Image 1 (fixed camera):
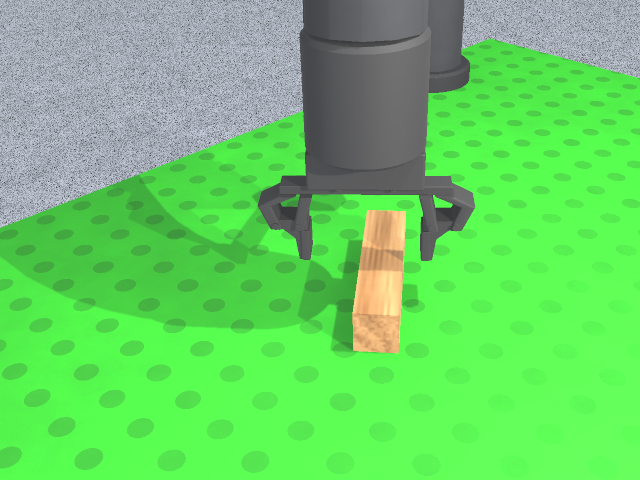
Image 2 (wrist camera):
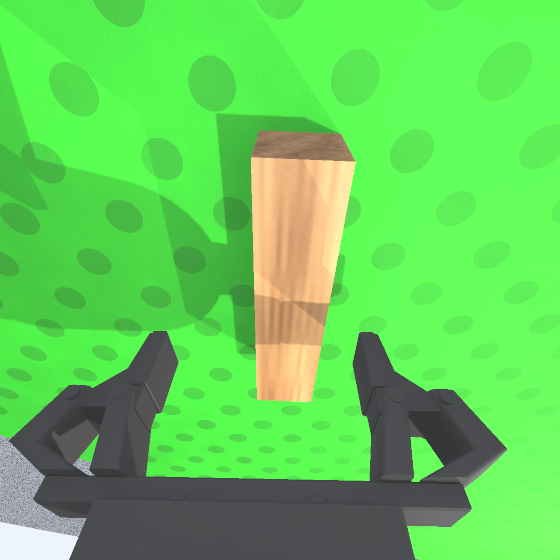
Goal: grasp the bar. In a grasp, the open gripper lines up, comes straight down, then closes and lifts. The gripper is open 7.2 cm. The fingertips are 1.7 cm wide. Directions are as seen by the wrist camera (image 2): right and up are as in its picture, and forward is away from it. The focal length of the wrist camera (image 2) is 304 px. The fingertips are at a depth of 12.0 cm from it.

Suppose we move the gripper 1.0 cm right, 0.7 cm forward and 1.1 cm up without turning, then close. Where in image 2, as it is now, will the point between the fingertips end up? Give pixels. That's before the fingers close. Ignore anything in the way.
[287, 318]

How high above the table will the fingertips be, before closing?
2.6 cm

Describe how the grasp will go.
It's held firmly, and lifts cleanly.
